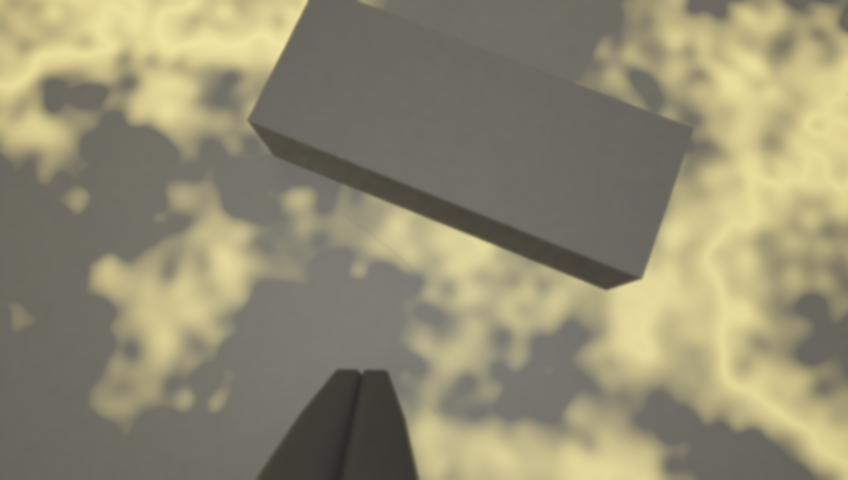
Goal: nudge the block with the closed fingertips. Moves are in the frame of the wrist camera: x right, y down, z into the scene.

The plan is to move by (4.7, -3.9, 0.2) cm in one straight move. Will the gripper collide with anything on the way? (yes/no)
yes
